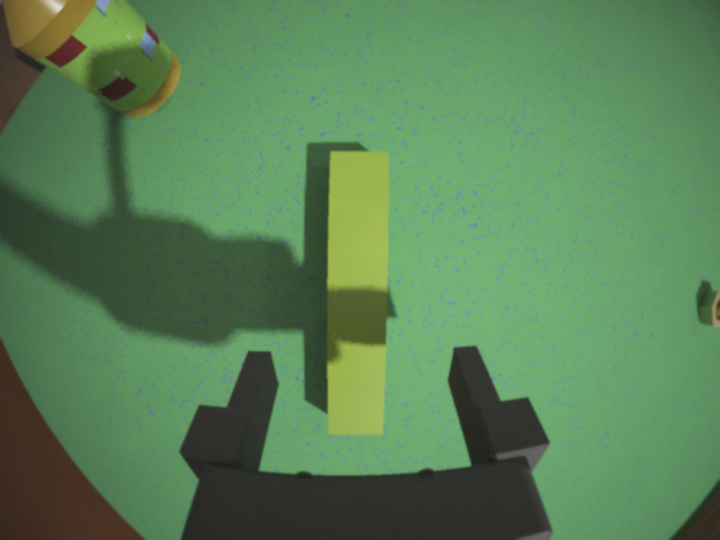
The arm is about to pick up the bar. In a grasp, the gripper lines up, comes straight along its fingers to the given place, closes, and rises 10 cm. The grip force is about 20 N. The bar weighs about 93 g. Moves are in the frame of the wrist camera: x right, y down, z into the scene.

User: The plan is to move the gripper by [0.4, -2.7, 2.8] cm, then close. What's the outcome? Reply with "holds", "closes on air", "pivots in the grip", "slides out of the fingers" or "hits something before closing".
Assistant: holds
